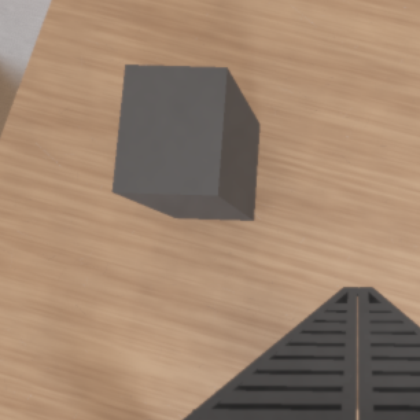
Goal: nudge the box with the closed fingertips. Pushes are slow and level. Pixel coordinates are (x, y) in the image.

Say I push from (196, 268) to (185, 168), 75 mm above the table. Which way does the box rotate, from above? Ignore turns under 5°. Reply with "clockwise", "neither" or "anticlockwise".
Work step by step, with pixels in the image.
In the image, it goes mostly up.
The center of mass is at (197, 152). Projected to the push's height, it's at (183, 140).
The push's line passes through the center of mass.
Pushing up, through the center of mass, slides it with almost no turn.
Answer: neither
